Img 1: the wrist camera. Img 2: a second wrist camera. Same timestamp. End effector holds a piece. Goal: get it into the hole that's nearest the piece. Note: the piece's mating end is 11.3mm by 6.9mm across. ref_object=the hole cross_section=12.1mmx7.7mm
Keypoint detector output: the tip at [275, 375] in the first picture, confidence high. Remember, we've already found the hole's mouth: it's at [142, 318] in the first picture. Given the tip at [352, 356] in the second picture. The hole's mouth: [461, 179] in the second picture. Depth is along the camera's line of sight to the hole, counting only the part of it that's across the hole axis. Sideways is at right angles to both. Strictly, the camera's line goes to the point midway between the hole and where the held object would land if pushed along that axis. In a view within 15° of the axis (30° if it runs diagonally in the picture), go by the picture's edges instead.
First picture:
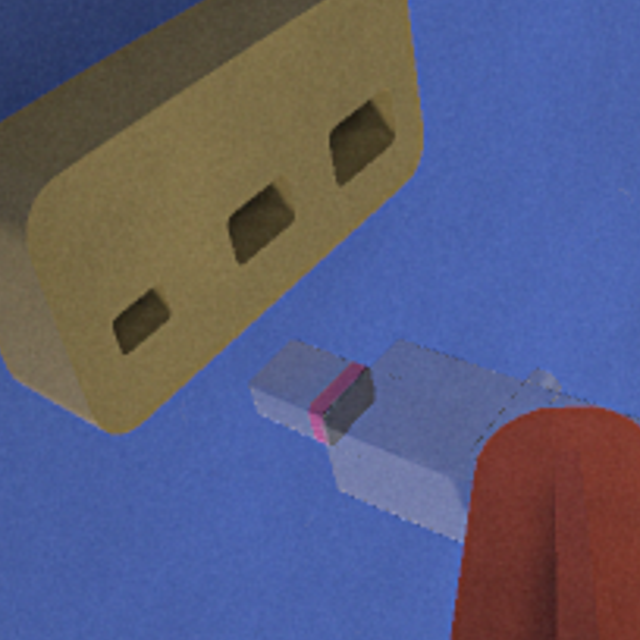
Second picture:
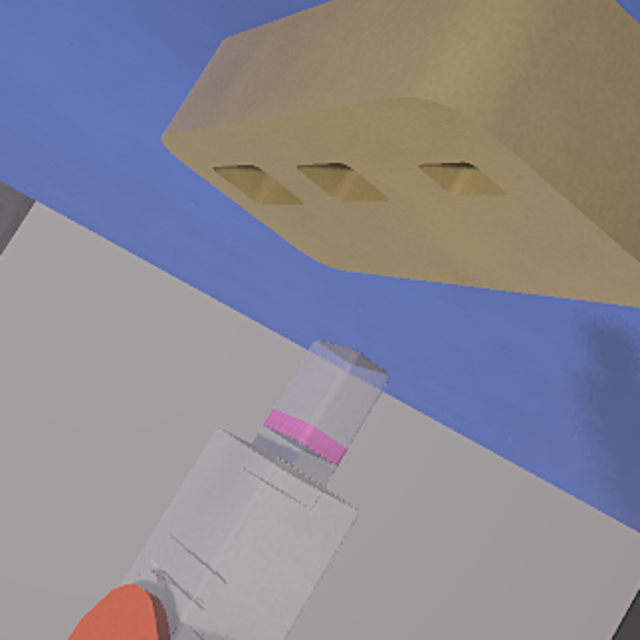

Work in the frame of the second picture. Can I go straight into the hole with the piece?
Yes. It's lined up and straight, so guide it straight in.
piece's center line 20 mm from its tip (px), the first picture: [386, 420]
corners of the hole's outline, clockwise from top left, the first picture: [110, 321], [161, 279], [173, 316], [123, 358]
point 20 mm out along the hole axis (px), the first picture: [232, 358]
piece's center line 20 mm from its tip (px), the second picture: [274, 485]
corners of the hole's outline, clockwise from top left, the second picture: [415, 164], [470, 161], [510, 195], [452, 195]
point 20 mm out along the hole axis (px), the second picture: [386, 303]
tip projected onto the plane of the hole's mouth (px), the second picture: [459, 179]
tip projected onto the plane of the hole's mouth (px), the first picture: [143, 318]
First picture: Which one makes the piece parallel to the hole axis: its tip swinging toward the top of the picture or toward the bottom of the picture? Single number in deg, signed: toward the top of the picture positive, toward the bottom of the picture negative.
0
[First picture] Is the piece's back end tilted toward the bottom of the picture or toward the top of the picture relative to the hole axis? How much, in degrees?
0°
